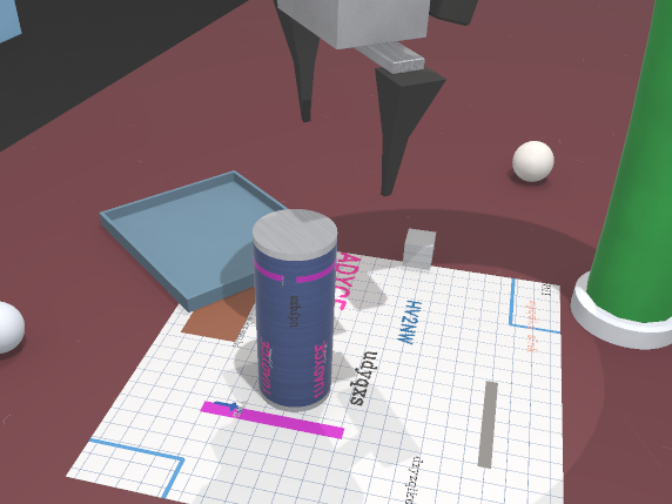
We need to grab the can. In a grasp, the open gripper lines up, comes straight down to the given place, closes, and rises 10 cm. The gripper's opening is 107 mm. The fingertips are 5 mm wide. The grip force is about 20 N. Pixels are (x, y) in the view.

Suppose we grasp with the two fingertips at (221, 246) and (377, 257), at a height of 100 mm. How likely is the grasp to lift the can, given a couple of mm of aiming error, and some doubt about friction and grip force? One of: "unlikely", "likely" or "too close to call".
unlikely
